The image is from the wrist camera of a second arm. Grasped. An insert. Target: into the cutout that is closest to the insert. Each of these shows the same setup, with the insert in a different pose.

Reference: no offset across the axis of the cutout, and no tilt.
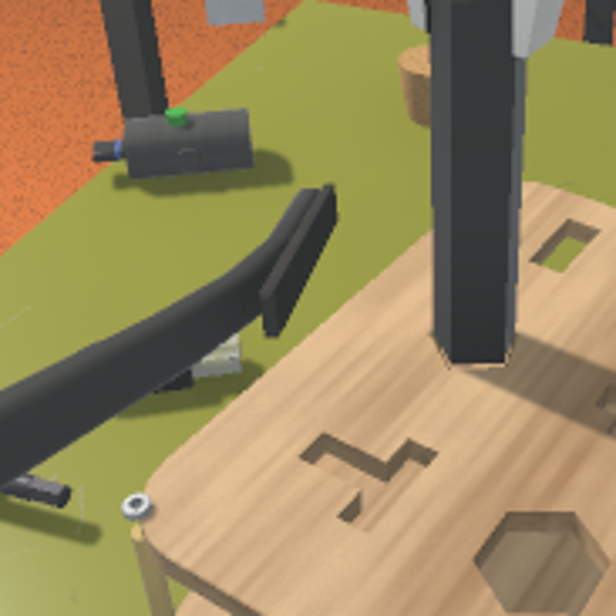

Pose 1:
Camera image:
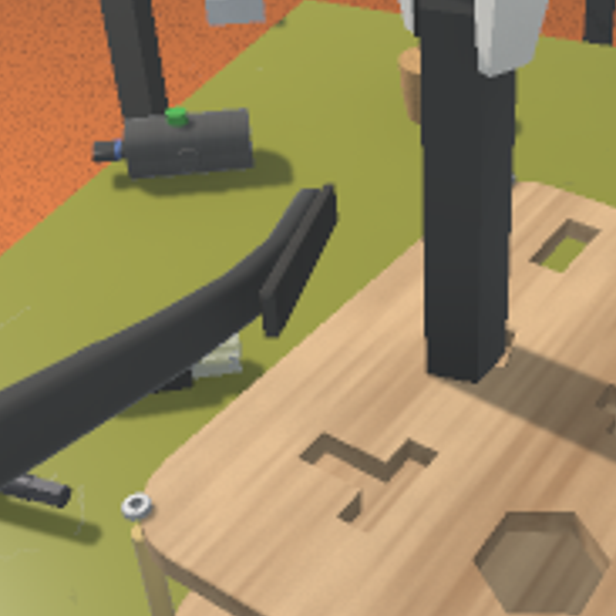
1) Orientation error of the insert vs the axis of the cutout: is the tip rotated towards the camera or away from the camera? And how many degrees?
0 deg
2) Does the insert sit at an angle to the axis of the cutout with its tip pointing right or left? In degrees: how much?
0 deg

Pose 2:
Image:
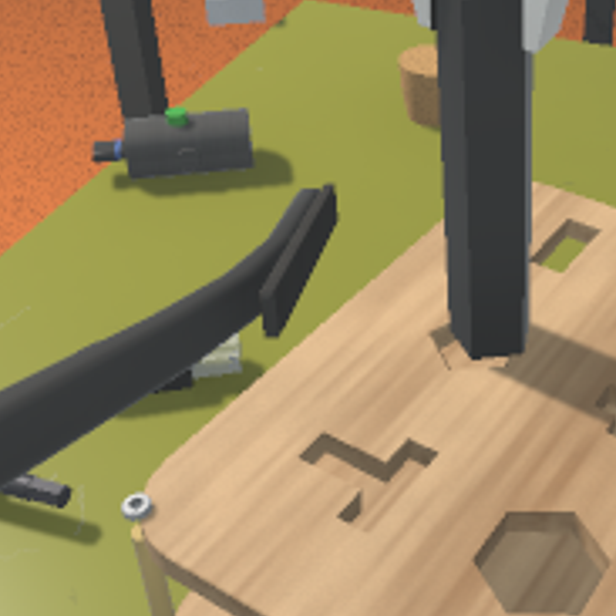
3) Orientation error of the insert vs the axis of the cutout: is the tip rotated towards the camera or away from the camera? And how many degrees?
0 deg
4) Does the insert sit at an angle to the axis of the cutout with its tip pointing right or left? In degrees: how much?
2 deg right

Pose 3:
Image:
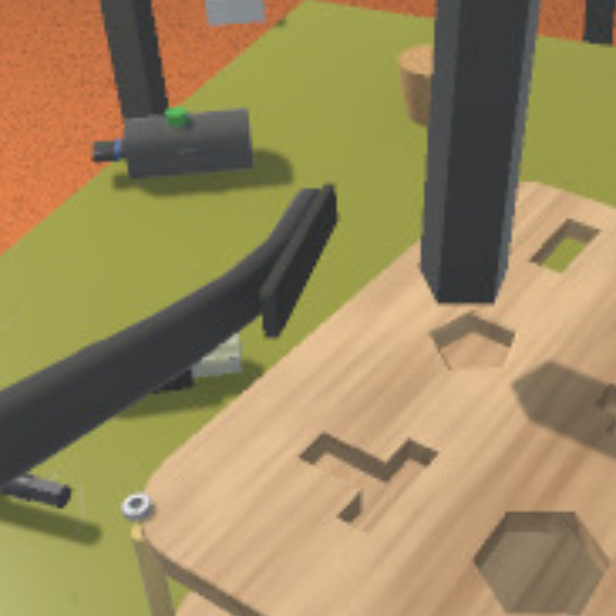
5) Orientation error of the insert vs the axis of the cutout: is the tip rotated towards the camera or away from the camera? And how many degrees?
2 deg away
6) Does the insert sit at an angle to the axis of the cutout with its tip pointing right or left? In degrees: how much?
4 deg left

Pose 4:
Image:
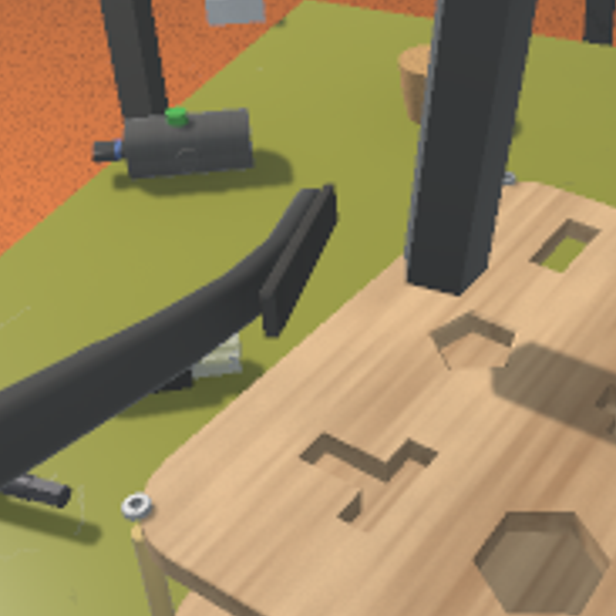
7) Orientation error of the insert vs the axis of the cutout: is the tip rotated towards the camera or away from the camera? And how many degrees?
1 deg away
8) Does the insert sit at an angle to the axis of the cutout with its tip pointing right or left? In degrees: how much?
7 deg left

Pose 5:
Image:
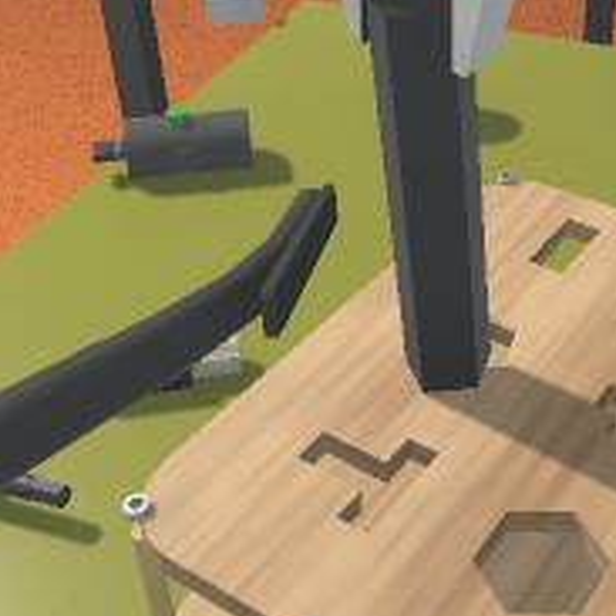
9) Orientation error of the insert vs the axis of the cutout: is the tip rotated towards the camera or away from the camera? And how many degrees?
1 deg towards
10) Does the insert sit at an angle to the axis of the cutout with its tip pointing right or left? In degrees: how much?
4 deg right

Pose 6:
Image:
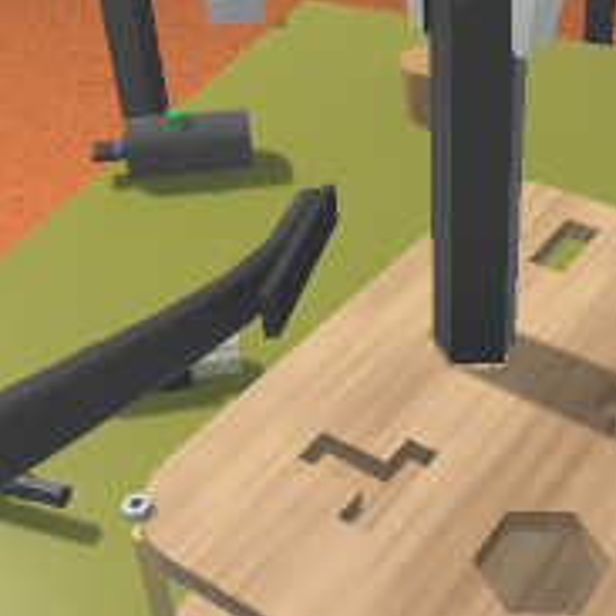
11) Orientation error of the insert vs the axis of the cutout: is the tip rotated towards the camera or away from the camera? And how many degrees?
0 deg
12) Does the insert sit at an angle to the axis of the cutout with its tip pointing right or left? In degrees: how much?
0 deg
